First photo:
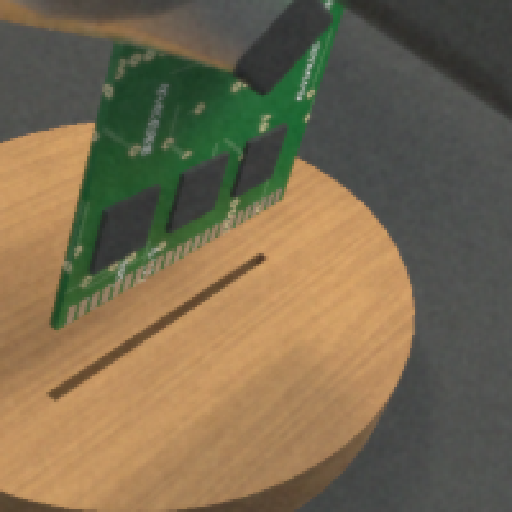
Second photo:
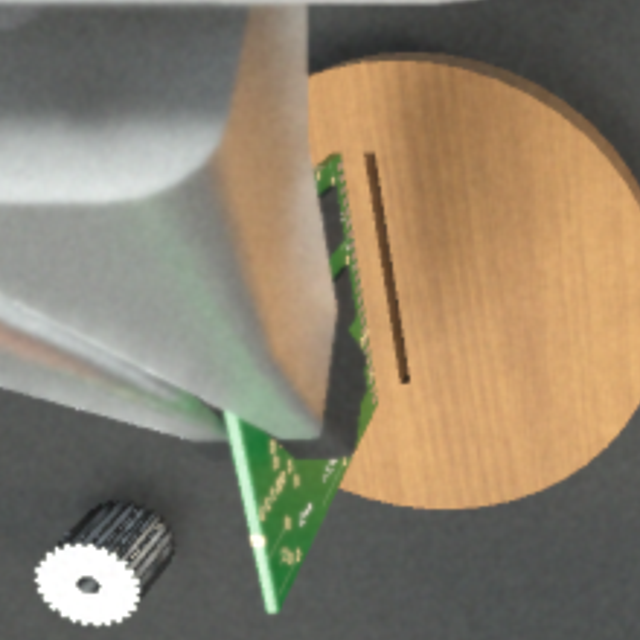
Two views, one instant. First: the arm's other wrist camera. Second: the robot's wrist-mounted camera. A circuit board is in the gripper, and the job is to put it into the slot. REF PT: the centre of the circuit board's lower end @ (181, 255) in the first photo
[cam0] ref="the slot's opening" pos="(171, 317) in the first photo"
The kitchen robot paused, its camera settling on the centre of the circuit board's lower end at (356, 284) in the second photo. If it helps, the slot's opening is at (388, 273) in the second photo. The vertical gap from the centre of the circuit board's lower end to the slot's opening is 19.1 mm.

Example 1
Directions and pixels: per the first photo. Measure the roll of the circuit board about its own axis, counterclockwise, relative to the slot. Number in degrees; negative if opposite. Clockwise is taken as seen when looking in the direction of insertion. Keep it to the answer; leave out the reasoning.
-1
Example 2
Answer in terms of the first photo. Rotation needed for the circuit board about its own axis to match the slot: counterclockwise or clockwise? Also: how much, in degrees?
counterclockwise, 1°
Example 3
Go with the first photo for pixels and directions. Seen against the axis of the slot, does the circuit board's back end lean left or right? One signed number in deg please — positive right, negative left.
-3
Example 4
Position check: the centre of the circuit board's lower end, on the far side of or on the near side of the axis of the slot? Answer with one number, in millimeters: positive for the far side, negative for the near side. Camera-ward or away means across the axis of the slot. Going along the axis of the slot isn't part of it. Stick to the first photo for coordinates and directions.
-3.7
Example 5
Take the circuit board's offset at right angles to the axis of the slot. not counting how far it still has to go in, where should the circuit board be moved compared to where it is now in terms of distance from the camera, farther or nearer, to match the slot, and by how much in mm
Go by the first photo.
farther, 3.7 mm
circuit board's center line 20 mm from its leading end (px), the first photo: (206, 165)
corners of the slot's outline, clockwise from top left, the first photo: (45, 393), (260, 252), (268, 258), (55, 401)
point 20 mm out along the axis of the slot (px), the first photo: (200, 238)
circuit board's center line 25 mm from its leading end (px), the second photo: (322, 334)
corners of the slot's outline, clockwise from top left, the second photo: (363, 152), (375, 152), (410, 383), (400, 383)
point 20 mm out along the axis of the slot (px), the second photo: (360, 307)
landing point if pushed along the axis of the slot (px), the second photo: (383, 252)
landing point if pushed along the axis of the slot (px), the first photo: (153, 330)
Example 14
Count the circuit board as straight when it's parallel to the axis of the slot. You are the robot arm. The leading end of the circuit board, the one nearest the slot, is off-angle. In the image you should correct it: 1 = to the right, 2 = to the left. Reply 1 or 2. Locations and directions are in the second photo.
1
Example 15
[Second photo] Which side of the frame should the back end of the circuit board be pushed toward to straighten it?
Left
